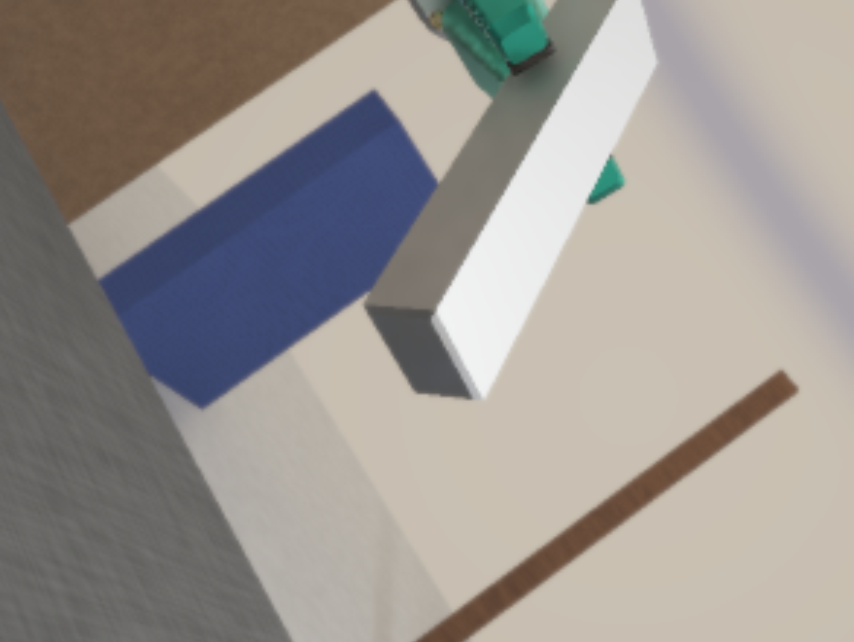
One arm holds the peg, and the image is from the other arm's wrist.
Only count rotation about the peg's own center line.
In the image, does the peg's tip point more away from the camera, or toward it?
Toward
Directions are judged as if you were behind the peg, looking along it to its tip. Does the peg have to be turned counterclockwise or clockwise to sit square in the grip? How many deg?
11° clockwise
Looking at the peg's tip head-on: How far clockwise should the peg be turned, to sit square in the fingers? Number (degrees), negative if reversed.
-11
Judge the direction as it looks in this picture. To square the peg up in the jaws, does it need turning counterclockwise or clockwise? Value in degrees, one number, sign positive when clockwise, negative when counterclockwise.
-11
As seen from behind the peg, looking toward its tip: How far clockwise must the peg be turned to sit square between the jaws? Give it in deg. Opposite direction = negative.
11
